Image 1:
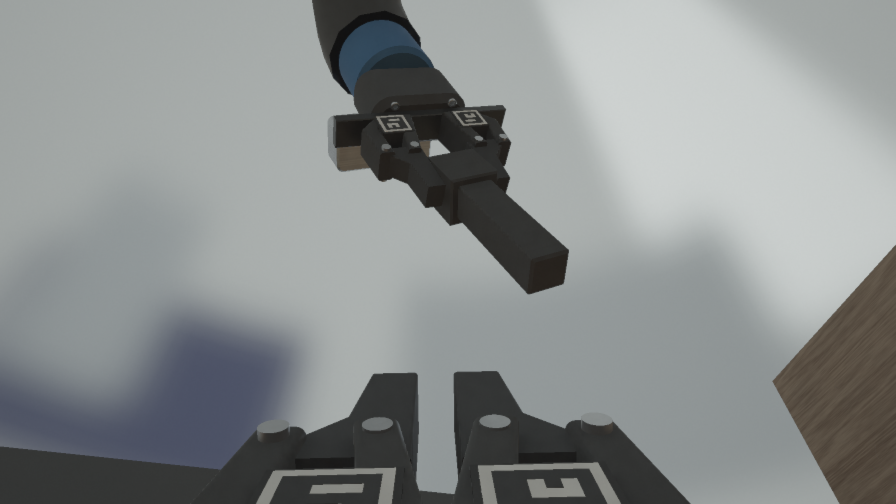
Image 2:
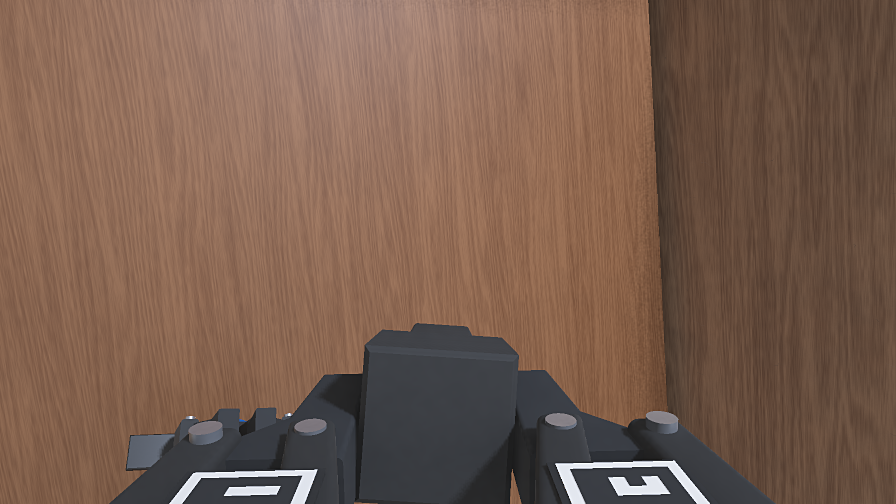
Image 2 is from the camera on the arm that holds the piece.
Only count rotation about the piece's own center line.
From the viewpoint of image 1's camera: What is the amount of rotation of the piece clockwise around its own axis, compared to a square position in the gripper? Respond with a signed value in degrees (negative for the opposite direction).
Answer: -5
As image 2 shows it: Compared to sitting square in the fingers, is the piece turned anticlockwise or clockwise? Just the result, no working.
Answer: Clockwise
